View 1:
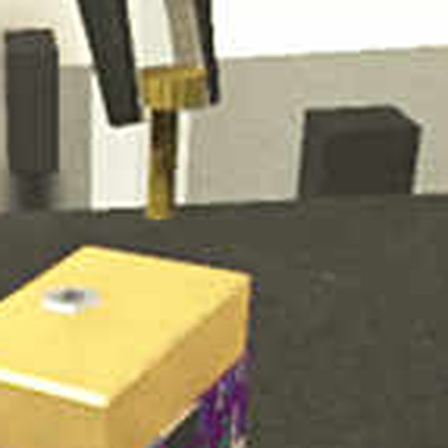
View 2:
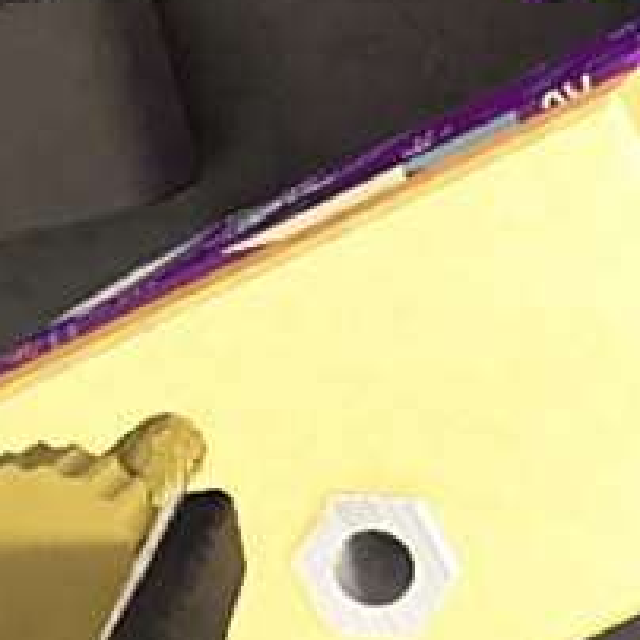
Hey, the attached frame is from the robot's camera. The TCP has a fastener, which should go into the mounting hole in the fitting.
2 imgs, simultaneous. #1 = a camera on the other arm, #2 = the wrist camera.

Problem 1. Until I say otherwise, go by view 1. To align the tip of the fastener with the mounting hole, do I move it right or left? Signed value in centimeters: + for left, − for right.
1.77
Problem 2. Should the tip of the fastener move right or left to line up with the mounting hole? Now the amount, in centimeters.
left, 1.77 cm
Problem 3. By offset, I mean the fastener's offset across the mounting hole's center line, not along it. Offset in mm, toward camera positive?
6.8 mm
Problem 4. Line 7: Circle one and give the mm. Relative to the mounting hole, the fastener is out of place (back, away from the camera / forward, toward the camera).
Forward, toward the camera, 6.8 mm
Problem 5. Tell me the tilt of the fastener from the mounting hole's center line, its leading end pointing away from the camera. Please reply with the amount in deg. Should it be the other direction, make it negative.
-1
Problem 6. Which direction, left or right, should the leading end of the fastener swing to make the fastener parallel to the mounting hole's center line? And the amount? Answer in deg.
0°
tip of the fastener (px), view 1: (160, 215)
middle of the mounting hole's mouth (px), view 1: (71, 296)
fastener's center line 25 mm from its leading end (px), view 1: (165, 87)
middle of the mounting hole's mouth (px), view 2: (374, 568)
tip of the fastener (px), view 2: (170, 448)
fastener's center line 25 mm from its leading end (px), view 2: (48, 556)
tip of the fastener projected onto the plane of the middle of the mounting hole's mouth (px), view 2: (245, 382)
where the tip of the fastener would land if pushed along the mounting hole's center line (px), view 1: (157, 309)
